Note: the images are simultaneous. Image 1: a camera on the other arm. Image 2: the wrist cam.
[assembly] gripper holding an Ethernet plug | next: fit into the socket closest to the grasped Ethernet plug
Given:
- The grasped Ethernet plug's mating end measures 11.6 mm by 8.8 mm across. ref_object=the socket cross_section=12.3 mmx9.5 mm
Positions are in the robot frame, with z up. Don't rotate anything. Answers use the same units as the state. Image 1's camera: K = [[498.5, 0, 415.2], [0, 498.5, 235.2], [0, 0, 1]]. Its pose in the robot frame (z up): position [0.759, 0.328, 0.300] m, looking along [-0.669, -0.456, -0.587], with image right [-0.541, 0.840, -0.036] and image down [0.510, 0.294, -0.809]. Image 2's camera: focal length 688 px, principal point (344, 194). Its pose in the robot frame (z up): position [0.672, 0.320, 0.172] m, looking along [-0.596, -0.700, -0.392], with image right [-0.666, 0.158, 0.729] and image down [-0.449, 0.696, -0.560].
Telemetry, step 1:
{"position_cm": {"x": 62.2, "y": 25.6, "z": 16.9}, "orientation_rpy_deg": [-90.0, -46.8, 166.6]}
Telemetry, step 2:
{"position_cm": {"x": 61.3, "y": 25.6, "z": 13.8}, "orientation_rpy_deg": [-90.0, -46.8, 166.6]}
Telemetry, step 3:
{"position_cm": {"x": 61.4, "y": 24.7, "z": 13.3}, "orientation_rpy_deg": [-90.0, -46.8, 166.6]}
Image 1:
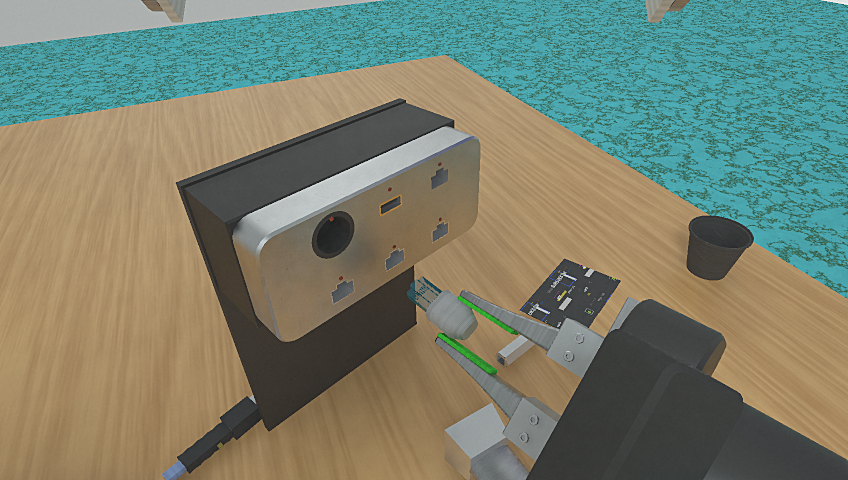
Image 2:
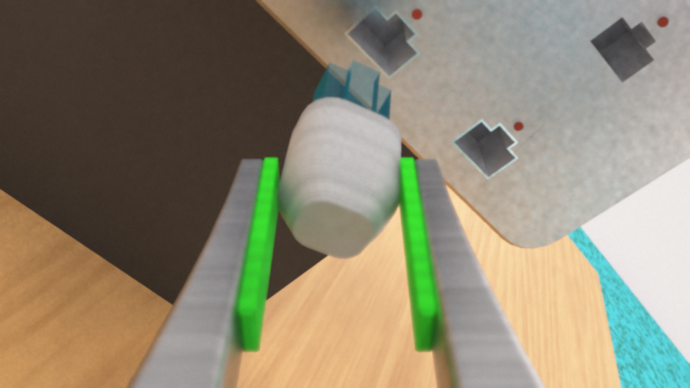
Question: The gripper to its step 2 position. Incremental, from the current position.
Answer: {"x": -0.1, "y": 0.9, "z": 0.5}

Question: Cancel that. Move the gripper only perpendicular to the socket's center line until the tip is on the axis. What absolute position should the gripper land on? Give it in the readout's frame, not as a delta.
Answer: {"x": 61.1, "y": 24.8, "z": 13.8}
